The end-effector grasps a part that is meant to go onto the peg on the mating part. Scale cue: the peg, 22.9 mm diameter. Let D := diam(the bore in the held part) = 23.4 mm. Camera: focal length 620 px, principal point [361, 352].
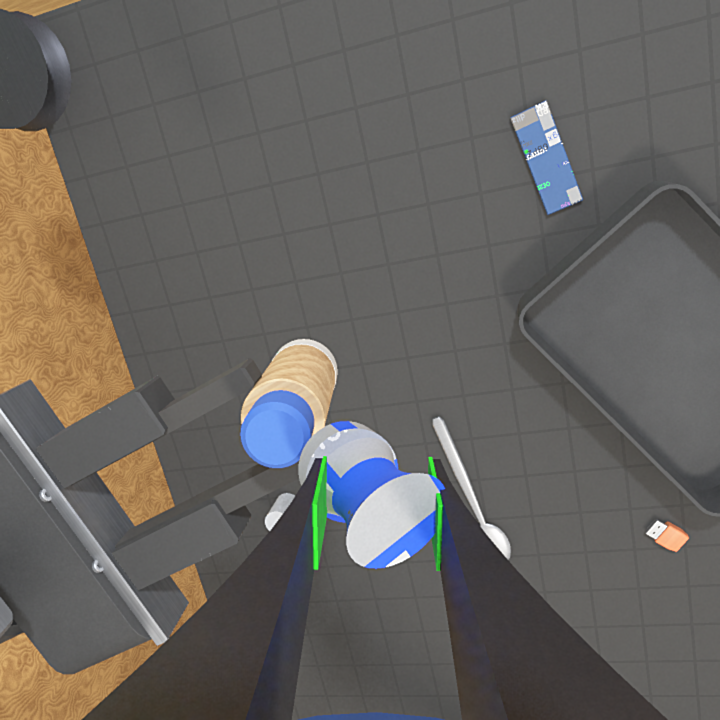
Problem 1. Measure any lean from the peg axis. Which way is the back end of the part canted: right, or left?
It's canted right.
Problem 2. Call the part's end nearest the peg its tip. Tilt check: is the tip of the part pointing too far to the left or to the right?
left
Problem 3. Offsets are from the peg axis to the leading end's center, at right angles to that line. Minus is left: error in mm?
23.6 mm
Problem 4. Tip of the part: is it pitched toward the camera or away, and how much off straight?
Away, 12.1°
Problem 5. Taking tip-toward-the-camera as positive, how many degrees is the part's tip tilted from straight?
-12.1 degrees
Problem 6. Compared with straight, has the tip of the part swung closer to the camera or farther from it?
farther
